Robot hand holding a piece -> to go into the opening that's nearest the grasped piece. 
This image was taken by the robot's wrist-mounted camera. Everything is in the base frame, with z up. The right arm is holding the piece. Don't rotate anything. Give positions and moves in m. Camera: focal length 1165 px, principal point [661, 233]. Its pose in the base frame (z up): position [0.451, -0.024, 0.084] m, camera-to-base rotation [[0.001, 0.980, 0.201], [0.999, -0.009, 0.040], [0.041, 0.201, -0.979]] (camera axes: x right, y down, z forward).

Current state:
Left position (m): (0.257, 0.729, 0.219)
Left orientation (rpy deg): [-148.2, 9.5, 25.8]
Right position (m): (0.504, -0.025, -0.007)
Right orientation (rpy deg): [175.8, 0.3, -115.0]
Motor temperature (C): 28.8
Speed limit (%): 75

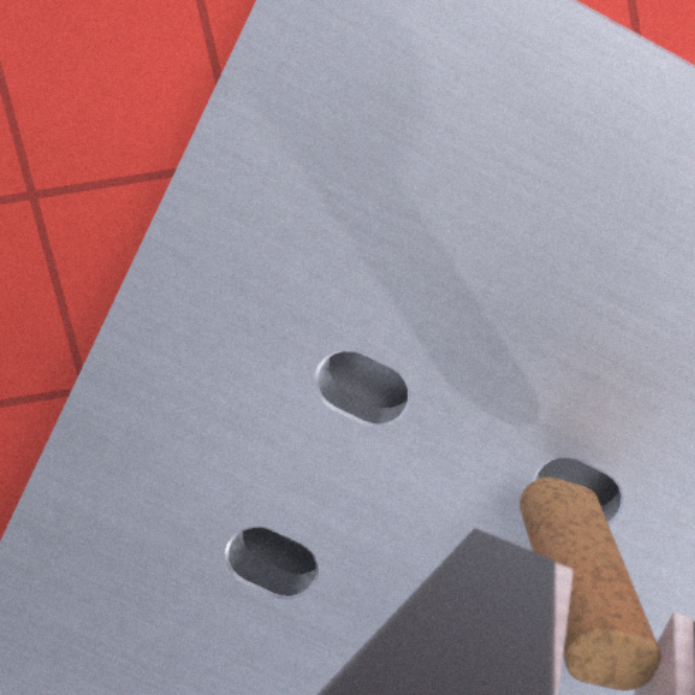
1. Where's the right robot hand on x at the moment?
0.504

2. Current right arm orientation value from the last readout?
[175.8, 0.3, -115.0]
